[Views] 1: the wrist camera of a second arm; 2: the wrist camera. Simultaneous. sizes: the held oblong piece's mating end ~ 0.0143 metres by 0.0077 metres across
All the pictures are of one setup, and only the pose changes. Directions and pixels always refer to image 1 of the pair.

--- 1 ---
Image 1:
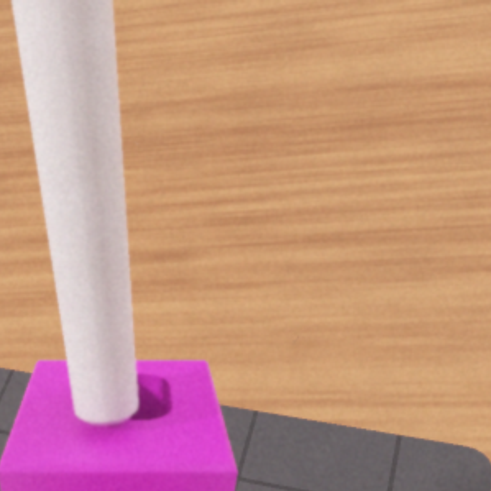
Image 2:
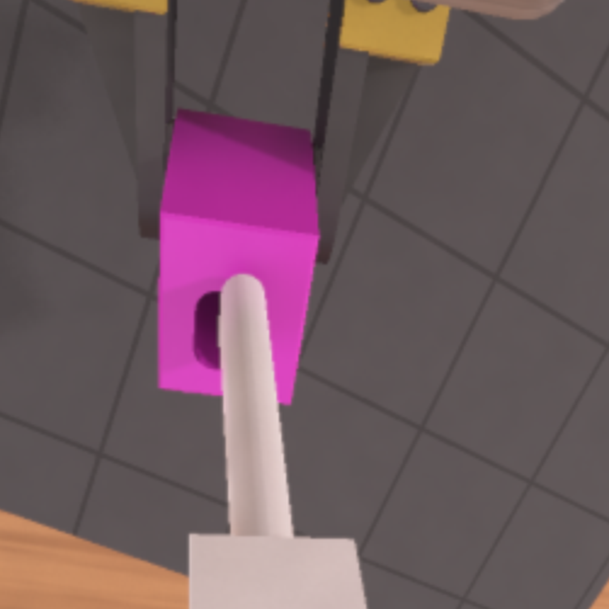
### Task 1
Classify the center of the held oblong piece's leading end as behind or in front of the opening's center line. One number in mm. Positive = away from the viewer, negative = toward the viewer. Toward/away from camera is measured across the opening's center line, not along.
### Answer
-4.7
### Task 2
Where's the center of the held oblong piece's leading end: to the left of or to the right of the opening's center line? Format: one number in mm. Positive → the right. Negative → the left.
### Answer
-4.4
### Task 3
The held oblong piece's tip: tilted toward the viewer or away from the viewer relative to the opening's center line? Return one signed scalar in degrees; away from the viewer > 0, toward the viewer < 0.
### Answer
0.1
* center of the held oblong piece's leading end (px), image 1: (107, 401)
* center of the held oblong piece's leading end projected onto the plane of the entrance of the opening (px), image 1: (107, 410)
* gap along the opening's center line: 1.2 mm

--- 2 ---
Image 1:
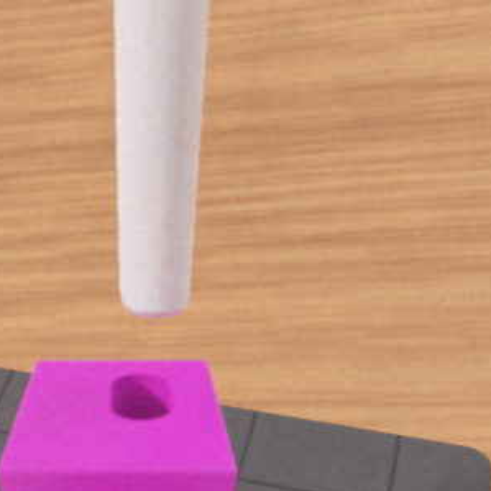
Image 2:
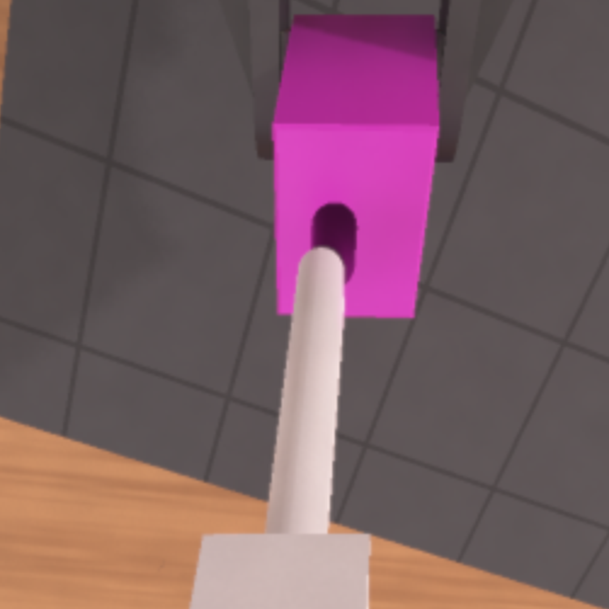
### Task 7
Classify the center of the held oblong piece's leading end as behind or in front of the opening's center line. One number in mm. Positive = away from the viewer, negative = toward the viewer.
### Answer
1.0
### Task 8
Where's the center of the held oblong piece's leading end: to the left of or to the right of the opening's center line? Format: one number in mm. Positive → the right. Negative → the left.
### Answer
1.4
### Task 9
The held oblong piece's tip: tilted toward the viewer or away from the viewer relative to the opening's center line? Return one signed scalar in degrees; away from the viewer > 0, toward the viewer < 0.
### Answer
0.0
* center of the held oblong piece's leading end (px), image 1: (153, 301)
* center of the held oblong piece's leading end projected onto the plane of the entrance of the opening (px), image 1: (150, 392)
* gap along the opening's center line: 11.3 mm

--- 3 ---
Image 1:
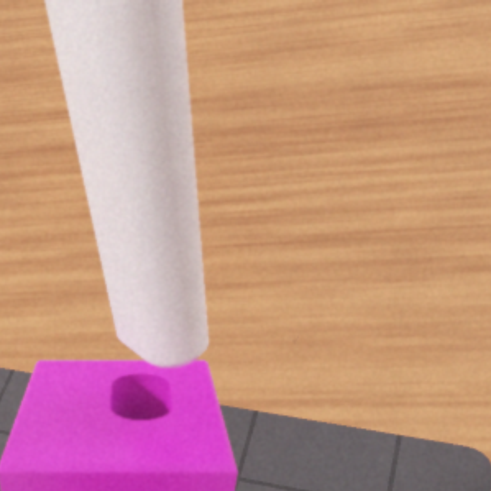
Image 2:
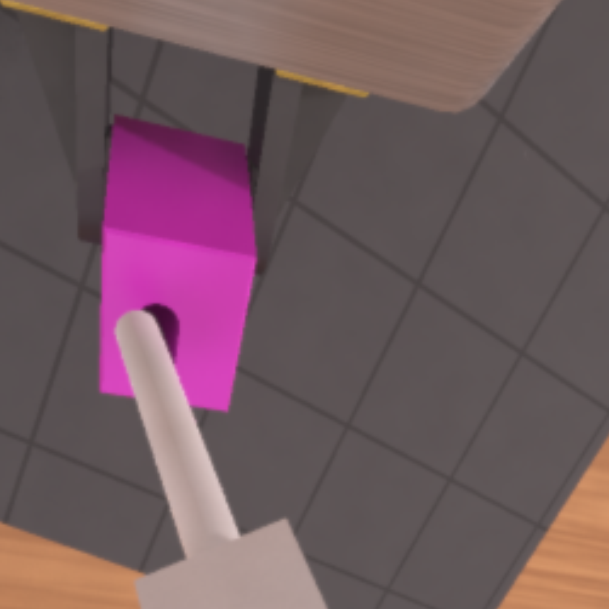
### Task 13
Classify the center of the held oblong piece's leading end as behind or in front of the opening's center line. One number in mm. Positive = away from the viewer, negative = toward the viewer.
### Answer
-3.2
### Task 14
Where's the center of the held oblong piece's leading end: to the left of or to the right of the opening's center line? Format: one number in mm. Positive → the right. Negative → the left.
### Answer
2.5
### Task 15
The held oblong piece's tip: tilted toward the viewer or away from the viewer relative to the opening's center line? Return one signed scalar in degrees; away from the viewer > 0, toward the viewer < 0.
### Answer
7.6
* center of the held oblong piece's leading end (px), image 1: (161, 344)
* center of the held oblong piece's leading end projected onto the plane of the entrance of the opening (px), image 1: (159, 405)
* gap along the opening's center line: 7.7 mm

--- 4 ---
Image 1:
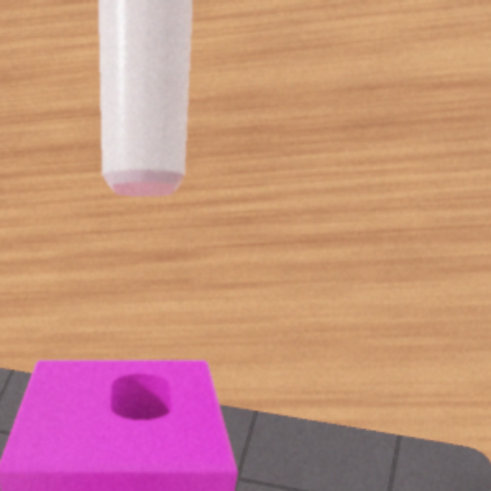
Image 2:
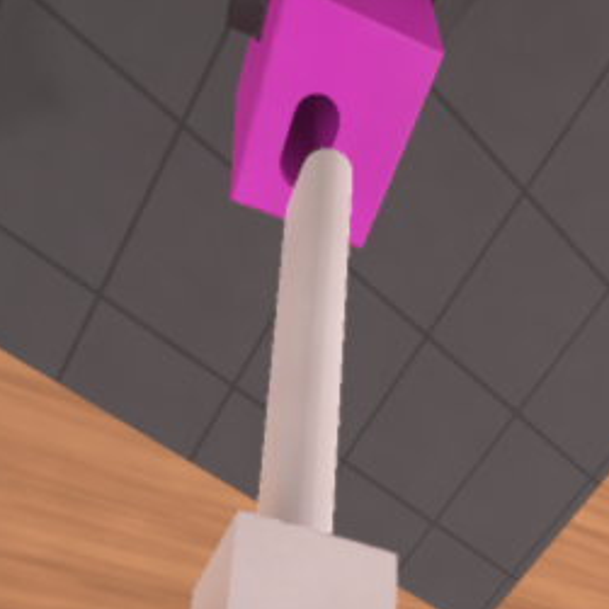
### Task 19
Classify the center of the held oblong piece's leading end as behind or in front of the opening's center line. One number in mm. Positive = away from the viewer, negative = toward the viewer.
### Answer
-3.2
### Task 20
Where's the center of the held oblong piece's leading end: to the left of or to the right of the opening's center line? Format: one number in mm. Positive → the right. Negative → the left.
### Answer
0.1
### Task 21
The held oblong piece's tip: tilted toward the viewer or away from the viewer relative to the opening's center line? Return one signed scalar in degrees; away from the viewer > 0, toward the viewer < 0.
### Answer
-11.2
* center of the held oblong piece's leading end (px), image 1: (143, 189)
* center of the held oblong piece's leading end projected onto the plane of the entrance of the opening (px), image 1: (141, 405)
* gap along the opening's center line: 22.4 mm

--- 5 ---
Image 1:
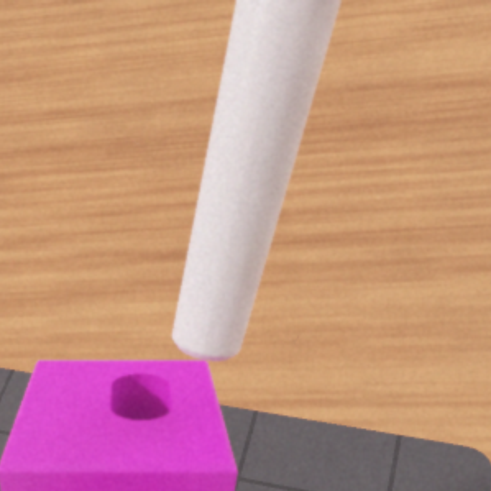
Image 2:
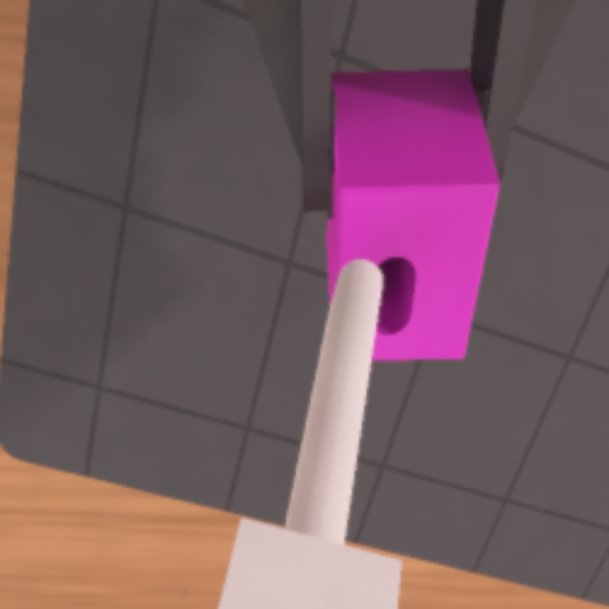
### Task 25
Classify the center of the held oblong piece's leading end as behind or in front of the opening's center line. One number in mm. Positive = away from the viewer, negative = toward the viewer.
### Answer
-4.7
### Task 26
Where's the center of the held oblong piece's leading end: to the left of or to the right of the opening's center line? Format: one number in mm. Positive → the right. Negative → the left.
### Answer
8.1
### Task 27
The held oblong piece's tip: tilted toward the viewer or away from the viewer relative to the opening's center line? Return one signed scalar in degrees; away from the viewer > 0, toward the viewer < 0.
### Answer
0.6
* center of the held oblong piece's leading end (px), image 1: (208, 339)
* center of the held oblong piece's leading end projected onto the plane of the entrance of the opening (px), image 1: (201, 412)
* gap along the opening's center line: 8.9 mm
